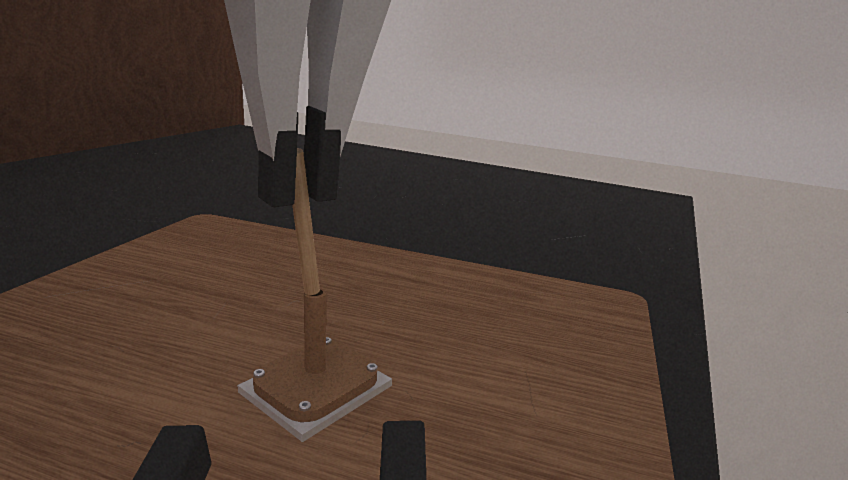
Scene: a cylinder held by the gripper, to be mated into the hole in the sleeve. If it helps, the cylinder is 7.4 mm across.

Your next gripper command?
Swing the cylinder's top 6° to the right and 8° away from the viewer, pivoting on its leading end. Shift the cylinder 1.4 mm to the right. Then push it straight in.
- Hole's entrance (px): (315, 292)
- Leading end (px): (312, 290)
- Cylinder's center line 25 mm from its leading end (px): (306, 245)
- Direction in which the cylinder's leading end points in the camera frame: [0.00, 0.87, 0.50]
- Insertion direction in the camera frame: [-0.07, 0.93, 0.36]
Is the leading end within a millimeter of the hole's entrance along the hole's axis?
Yes
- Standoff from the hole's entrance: 0.7 mm
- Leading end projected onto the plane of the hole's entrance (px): (312, 291)
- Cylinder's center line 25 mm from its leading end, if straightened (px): (311, 242)
